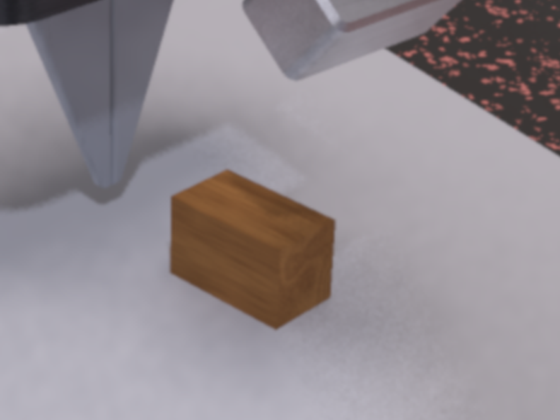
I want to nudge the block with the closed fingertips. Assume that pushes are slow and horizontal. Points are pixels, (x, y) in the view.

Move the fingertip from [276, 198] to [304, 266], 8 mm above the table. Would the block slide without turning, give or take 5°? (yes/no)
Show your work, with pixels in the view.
In the view, it goes mostly down.
The center of mass is at [250, 247]. Projected to the push's height, it's at [250, 258].
The push's line passes right of the center of mass.
Pushing down, right of the center of mass, turns it clockwise.
Answer: no
